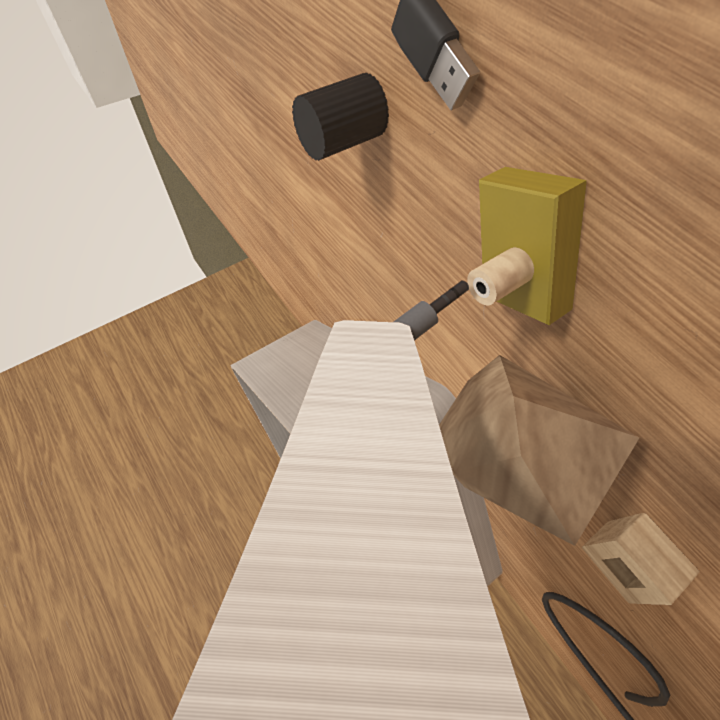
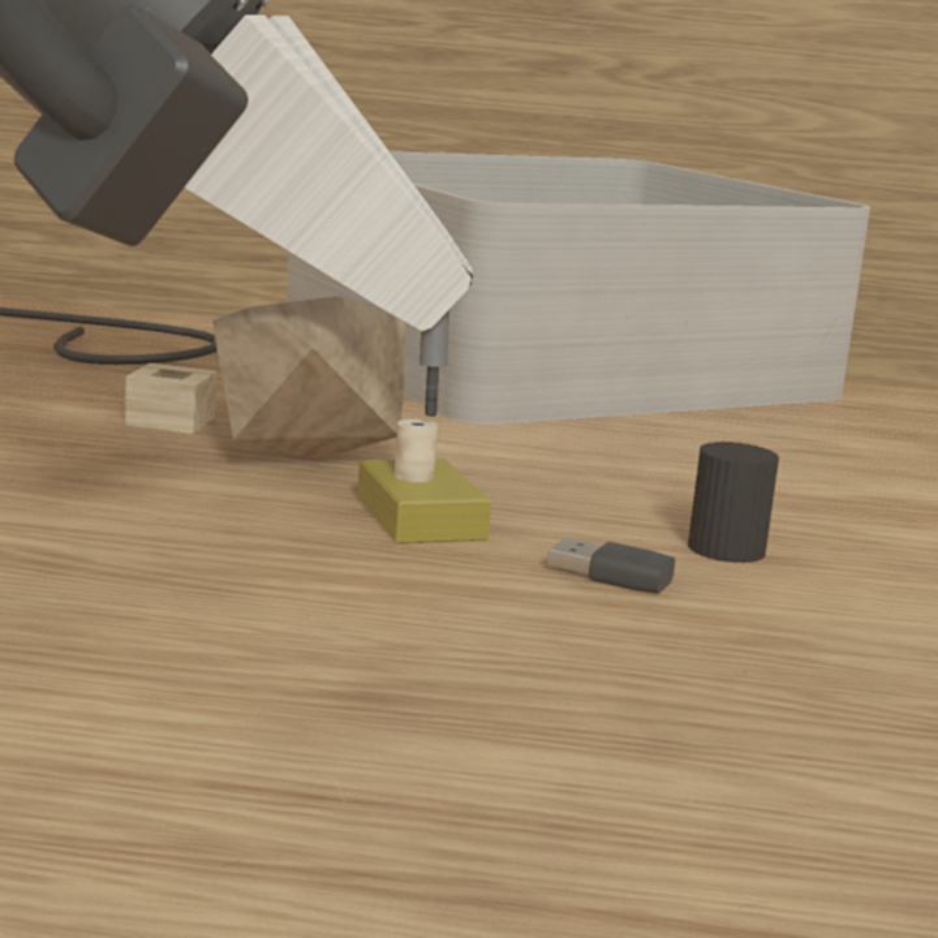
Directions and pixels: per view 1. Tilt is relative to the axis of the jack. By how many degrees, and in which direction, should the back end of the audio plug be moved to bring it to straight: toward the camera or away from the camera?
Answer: 7°, toward the camera
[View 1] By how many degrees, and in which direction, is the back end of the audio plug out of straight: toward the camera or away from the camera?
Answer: 7°, away from the camera
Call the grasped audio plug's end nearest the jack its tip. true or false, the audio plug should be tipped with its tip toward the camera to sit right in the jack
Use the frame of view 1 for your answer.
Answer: false
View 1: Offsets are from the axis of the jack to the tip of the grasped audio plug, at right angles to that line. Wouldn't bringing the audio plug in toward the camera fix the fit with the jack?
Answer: Yes
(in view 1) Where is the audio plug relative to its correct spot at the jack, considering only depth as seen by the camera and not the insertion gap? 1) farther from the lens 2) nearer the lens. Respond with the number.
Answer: 1
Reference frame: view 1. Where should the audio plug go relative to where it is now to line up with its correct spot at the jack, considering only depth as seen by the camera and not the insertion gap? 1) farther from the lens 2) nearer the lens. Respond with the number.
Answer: 2
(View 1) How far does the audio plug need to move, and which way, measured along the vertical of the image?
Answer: 3.0 mm toward the bottom
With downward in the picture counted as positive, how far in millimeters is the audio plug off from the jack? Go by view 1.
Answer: -3.0 mm
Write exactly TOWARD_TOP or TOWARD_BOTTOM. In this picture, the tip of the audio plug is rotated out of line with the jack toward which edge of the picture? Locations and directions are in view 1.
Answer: TOWARD_TOP
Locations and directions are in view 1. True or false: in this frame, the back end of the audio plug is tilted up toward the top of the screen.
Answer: False
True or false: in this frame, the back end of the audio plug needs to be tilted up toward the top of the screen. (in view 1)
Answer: True
